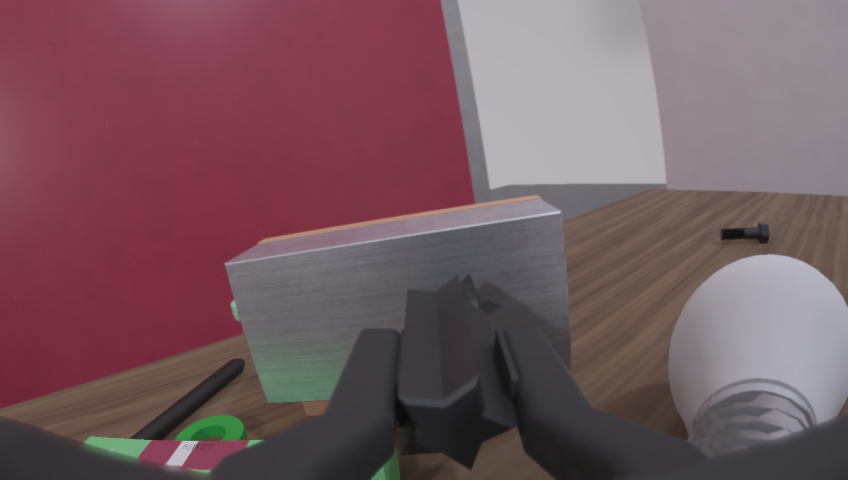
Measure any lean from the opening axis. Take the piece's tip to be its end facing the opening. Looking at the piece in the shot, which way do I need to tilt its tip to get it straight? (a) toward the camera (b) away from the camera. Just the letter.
b
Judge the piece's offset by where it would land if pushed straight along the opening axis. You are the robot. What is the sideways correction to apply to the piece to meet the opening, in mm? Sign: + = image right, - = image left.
+4.4 mm
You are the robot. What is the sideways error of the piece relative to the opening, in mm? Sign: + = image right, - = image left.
-4.4 mm
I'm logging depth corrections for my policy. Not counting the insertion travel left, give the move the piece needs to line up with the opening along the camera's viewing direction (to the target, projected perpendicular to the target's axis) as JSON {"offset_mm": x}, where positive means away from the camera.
{"offset_mm": 4.2}
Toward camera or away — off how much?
4.2 mm toward the camera.
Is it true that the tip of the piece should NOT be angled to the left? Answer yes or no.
yes
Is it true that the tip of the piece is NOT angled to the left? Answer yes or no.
no
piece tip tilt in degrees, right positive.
-2
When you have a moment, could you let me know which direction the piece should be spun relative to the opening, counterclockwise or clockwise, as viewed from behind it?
Counterclockwise
